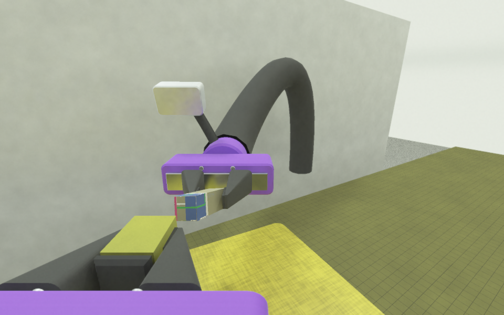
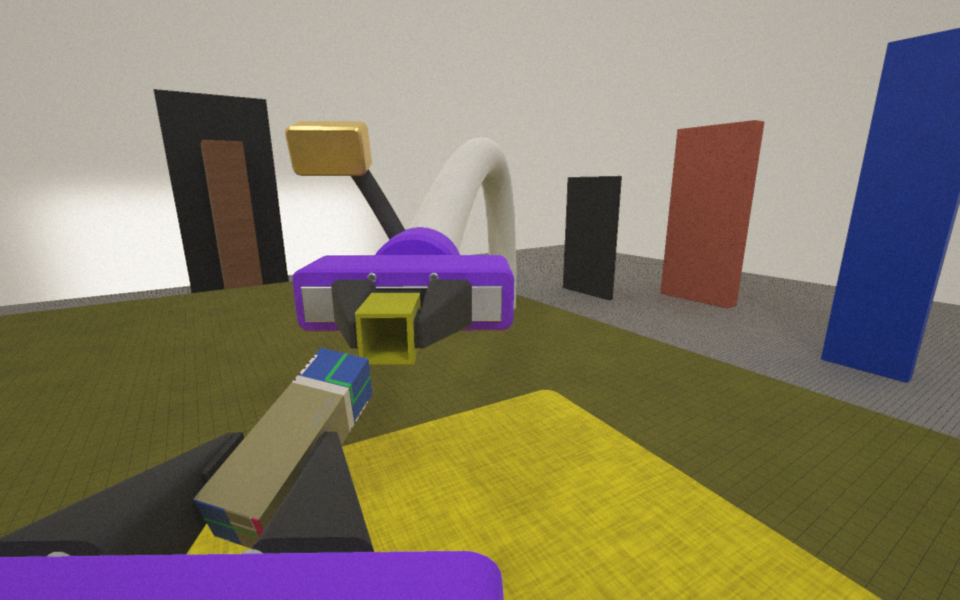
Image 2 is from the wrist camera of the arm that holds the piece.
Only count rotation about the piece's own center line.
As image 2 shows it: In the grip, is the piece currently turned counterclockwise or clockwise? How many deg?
3.6 deg clockwise
